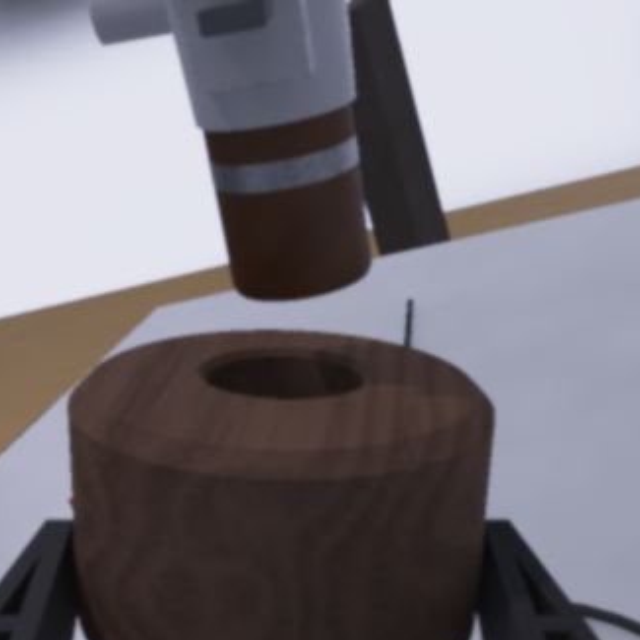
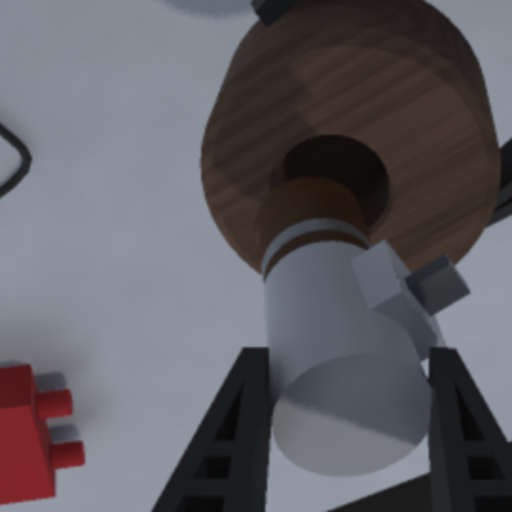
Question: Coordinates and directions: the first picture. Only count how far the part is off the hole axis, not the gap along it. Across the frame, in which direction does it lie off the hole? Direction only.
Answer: right
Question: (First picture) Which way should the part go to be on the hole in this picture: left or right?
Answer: left
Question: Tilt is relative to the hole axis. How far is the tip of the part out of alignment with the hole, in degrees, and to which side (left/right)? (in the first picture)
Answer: 11 degrees, right
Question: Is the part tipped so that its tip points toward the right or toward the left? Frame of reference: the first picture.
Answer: Its tip points toward the right.
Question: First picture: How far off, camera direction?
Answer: 3 mm too far from the camera.
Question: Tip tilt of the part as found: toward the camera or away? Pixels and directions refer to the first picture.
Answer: As found, the tip is tilted 5° away from the camera.
